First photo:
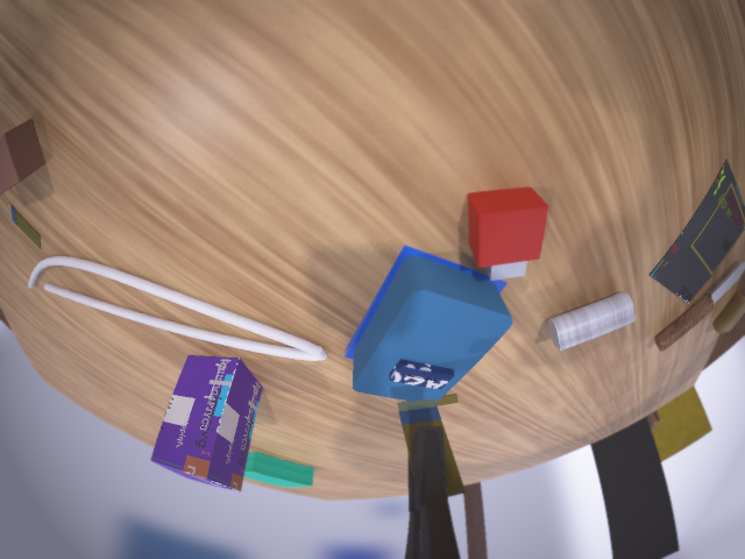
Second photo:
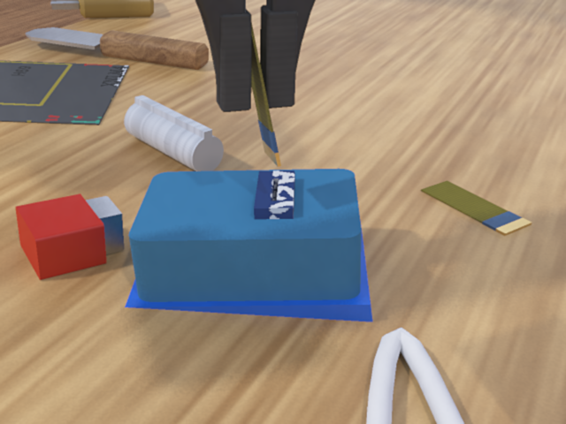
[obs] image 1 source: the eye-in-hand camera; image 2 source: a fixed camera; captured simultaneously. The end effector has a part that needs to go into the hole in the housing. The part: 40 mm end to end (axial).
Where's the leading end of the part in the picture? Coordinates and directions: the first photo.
(415, 401)
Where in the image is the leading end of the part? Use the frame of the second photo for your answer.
(272, 158)
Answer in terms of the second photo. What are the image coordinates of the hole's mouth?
(275, 188)
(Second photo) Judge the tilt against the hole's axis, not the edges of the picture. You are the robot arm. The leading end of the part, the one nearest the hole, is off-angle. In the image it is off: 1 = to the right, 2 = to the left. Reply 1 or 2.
1
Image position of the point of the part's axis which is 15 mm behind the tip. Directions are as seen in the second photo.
(262, 108)
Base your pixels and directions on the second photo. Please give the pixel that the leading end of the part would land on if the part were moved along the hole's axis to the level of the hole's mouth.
(274, 195)
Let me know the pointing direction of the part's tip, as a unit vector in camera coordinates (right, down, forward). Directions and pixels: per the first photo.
[-0.13, -0.51, 0.85]
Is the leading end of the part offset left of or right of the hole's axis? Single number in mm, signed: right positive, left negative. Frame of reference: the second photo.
0
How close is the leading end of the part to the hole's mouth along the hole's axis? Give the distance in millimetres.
12 mm
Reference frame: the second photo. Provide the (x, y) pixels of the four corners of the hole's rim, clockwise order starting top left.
(273, 177), (278, 177), (276, 200), (271, 200)
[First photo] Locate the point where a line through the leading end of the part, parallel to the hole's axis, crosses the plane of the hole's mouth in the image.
(412, 376)
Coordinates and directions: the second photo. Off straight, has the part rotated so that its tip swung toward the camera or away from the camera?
Toward the camera
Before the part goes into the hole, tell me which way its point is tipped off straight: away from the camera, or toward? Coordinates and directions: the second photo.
Toward
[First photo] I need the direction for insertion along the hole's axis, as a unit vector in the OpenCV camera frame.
[-0.01, -0.61, 0.79]
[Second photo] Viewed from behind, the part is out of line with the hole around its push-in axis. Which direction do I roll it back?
Clockwise
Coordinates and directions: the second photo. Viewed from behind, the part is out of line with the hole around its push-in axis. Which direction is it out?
Counterclockwise
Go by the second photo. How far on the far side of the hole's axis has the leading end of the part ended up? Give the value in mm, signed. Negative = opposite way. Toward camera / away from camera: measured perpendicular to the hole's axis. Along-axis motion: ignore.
-5
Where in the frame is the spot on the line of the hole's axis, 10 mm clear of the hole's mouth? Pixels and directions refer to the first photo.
(425, 399)
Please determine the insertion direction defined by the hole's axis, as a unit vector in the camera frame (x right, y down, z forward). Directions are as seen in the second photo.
[0.04, 0.88, 0.47]
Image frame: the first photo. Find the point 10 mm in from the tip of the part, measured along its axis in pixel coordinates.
(421, 422)
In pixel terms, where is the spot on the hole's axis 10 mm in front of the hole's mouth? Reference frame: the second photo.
(273, 157)
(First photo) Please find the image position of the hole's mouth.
(422, 378)
